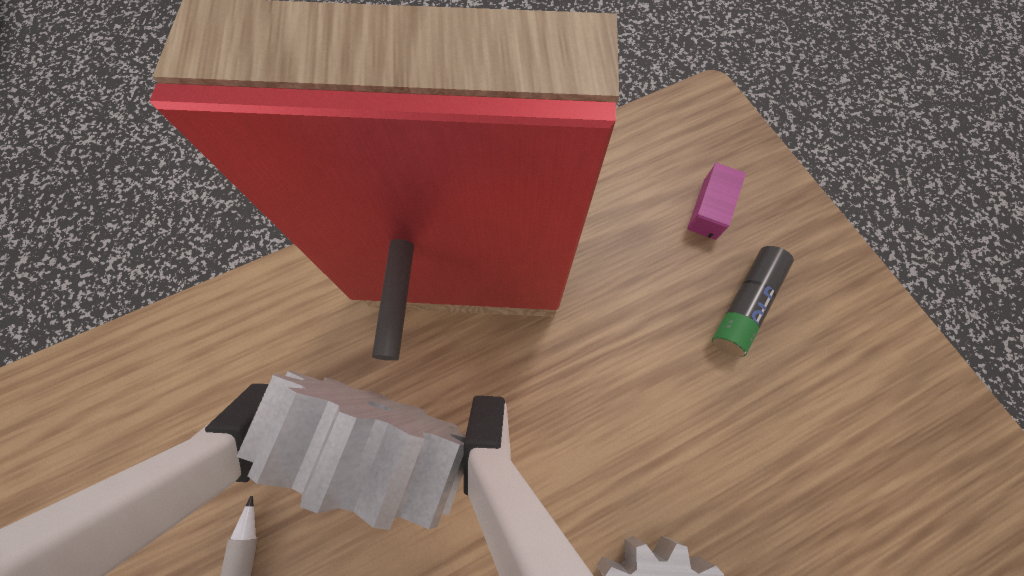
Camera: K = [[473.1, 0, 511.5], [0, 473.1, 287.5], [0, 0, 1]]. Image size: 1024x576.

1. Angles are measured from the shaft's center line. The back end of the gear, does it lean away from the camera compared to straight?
Yes
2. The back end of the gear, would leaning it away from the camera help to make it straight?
No
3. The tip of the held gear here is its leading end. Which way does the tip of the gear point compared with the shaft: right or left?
Right
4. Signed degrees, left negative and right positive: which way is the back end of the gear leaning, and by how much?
-14°
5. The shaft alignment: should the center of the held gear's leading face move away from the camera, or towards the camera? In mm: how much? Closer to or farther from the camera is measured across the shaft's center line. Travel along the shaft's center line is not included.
away, 1.1 mm
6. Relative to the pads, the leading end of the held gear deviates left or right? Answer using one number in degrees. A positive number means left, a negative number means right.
-17
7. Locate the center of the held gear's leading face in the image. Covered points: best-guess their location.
(379, 406)
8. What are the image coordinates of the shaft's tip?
(385, 357)
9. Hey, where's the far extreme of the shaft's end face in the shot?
(385, 360)
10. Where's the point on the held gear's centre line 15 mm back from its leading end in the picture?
(354, 467)
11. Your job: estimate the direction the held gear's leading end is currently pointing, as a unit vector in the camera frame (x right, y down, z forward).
[0.34, -0.92, 0.18]
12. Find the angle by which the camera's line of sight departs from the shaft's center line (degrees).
80 deg
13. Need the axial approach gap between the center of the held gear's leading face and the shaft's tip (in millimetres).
12.0 mm
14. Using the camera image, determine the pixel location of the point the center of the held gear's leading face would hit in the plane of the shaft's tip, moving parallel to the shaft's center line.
(386, 357)
